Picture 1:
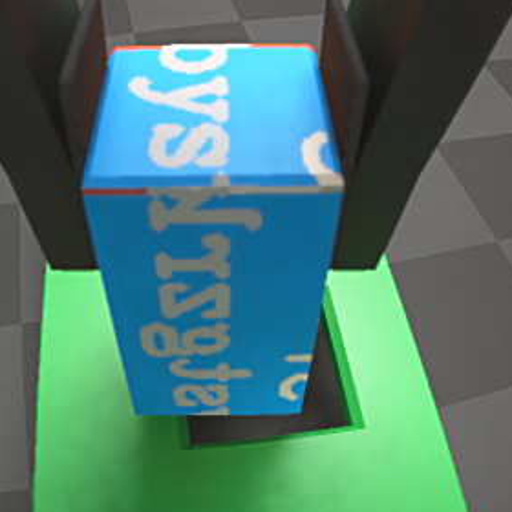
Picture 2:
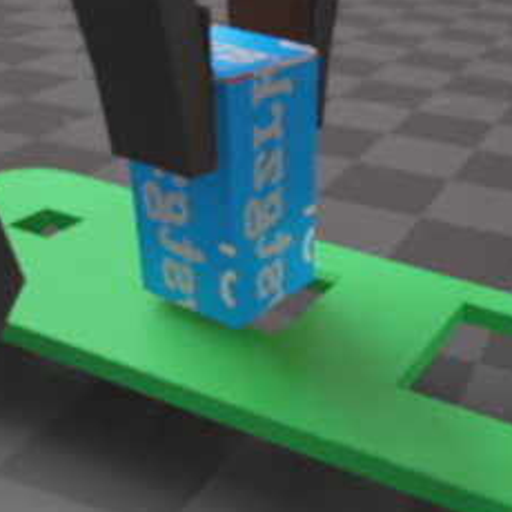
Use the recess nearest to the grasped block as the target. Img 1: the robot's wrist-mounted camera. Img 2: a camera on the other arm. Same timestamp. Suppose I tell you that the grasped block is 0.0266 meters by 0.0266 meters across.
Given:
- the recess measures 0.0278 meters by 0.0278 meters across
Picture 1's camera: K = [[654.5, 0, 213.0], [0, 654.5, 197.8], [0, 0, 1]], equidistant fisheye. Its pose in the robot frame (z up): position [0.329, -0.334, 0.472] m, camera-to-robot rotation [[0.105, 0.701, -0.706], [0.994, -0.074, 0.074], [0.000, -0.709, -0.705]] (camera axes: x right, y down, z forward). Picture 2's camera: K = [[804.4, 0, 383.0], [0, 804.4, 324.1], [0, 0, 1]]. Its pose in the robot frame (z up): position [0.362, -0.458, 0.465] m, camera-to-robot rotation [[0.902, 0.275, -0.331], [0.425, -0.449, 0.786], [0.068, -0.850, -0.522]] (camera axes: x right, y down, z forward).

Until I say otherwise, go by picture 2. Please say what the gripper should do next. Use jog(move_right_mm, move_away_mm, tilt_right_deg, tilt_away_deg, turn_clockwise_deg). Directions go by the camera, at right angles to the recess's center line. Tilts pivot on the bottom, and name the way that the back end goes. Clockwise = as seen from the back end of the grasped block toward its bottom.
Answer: jog(5.8, 5.3, 1, 1, -6)
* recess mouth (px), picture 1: (261, 361)
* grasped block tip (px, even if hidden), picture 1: (217, 348)
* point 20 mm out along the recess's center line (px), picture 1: (268, 294)
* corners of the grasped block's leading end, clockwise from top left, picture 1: (150, 292), (284, 290), (293, 411), (141, 412)
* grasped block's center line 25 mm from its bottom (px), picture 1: (215, 256)
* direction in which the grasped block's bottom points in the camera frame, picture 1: [0.02, 0.71, 0.71]
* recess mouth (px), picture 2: (256, 286)
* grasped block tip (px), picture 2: (230, 287)
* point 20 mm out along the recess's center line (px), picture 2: (254, 206)
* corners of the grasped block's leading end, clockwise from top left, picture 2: (149, 292), (224, 251), (308, 282), (237, 329)
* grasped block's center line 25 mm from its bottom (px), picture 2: (225, 182)
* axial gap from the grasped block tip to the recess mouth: 2.9 mm
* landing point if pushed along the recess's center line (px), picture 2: (230, 298)
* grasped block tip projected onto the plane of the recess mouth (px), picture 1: (217, 357)
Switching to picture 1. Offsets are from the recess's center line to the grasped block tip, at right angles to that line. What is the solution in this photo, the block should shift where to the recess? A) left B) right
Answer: B
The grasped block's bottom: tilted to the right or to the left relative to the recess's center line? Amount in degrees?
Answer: 1° right
